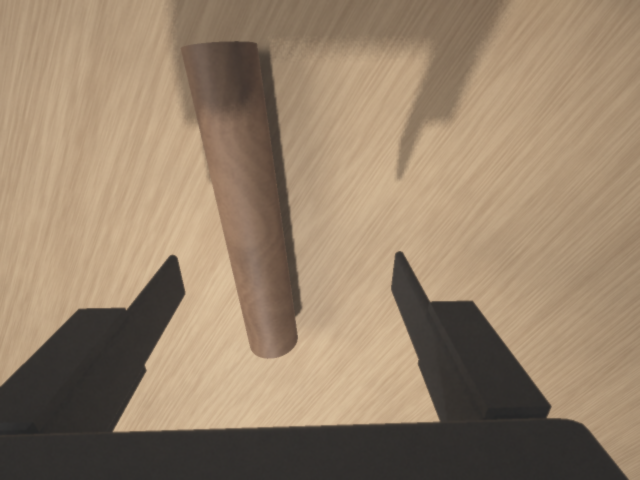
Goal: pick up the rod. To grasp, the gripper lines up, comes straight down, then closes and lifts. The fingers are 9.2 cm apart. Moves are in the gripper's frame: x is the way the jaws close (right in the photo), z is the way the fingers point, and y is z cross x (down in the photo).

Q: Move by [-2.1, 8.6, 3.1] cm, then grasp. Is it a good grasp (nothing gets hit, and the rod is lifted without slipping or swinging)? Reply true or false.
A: false

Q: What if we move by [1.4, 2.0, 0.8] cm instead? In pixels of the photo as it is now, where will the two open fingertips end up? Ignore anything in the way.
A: [226, 299] and [413, 296]

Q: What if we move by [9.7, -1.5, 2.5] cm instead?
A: [393, 219] and [574, 216]

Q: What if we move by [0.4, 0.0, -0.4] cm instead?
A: [188, 280] and [403, 276]

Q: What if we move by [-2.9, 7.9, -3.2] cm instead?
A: [126, 462] and [329, 455]

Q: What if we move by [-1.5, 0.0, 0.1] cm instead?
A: [149, 273] and [358, 270]

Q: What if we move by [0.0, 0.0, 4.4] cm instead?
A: [210, 231] and [373, 229]
